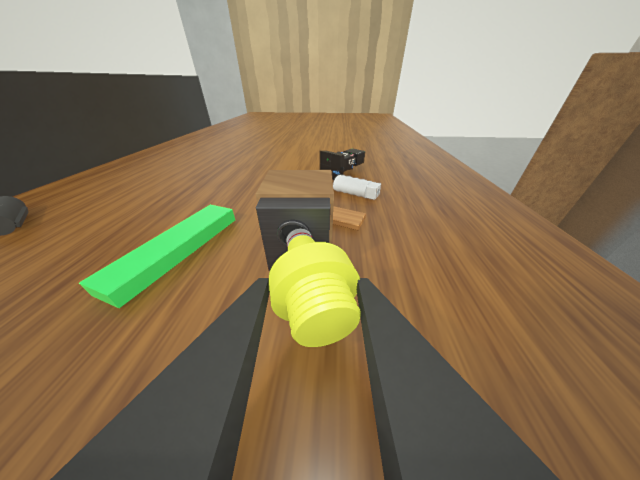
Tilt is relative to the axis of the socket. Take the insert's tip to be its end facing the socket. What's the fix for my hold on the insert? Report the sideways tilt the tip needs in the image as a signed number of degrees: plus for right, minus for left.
16°

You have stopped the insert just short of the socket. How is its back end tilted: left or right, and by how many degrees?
Right, 16°

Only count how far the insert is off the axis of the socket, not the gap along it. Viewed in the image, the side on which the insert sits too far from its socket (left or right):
Right

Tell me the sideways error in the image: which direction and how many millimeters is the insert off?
Right, 3.1 mm
